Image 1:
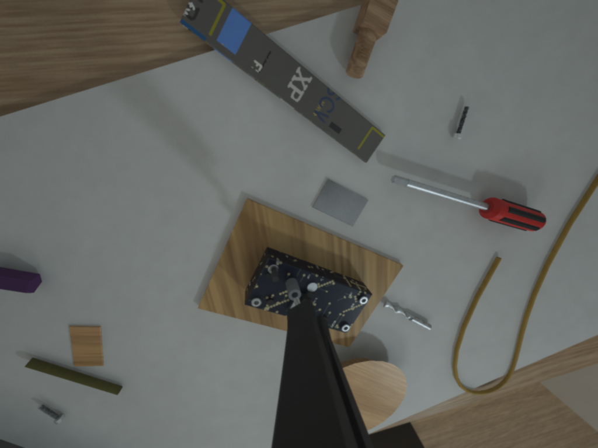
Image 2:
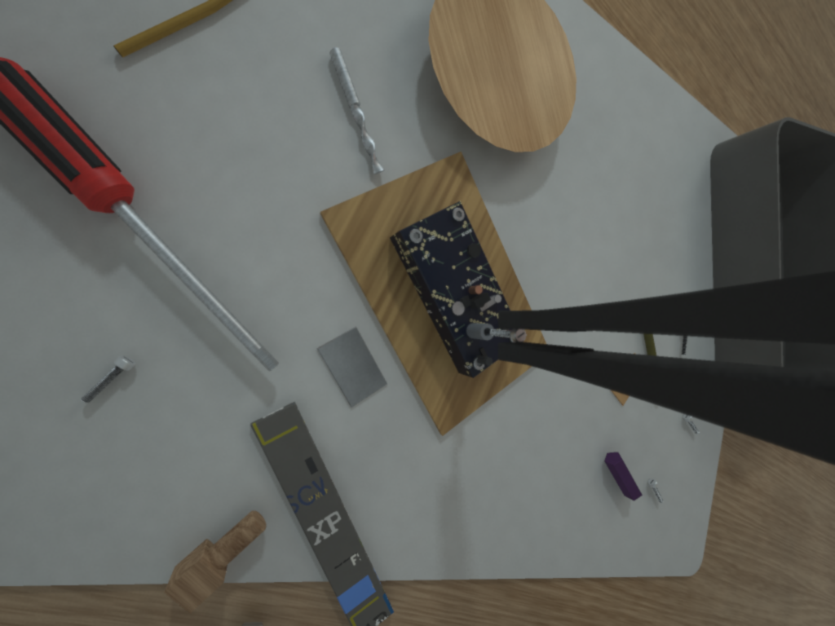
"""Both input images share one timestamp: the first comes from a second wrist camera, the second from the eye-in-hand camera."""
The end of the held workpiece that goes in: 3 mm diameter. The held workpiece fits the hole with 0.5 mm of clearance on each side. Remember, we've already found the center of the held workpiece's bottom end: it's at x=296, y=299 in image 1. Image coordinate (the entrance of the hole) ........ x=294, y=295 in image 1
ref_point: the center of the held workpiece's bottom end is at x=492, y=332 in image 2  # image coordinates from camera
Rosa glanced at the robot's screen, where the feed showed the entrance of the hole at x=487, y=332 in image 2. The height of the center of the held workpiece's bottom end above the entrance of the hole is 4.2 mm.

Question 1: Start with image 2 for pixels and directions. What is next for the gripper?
It's lined up and straight, so push it straight in.
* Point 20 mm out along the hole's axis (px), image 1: x=301, y=319
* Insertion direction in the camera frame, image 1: [-0.19, -0.34, 0.92]
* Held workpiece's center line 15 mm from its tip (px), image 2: x=514, y=334
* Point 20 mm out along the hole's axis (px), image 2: x=515, y=334
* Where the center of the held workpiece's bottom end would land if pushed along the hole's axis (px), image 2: x=487, y=331
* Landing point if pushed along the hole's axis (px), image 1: x=295, y=294
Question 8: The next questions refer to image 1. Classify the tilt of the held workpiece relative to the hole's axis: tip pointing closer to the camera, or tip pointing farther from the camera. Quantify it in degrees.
Can't tell exactly from this view: probably between 4° closer and 24° farther. A closer look or another angle would help.
